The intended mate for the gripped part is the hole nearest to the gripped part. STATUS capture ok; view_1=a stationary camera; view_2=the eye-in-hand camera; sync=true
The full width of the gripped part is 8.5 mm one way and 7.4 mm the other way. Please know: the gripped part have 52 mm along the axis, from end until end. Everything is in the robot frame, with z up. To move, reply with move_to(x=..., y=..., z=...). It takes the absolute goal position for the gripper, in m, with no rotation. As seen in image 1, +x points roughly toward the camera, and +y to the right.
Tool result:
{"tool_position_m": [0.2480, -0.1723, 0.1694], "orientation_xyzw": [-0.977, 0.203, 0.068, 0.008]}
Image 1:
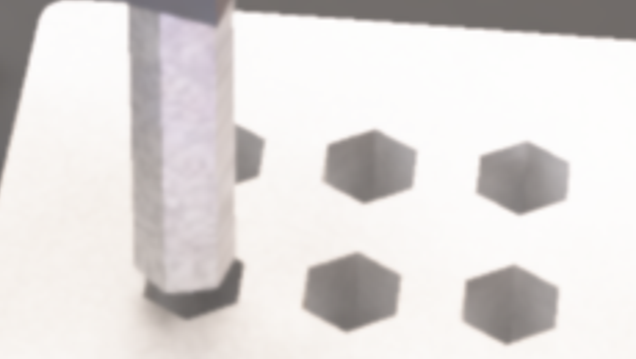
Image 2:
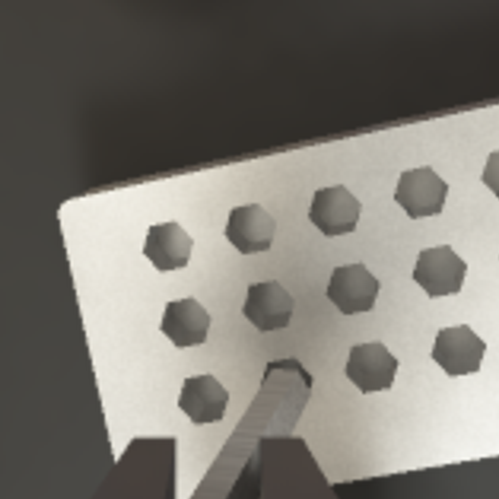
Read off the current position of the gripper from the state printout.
[0.2480, -0.1723, 0.1694]

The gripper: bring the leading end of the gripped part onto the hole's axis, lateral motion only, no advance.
move_to(x=0.2482, y=-0.1716, z=0.1694)

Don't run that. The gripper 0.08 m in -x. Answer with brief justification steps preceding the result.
Now at [0.2480, -0.1723, 0.1694]
Move by [-0.0800, 0.0000, 0.0000]
x: 0.2480 - 0.0800 = 0.1680
y: -0.1723 + 0.0000 = -0.1723
z: 0.1694 + 0.0000 = 0.1694
Final answer: move_to(x=0.1680, y=-0.1723, z=0.1694)
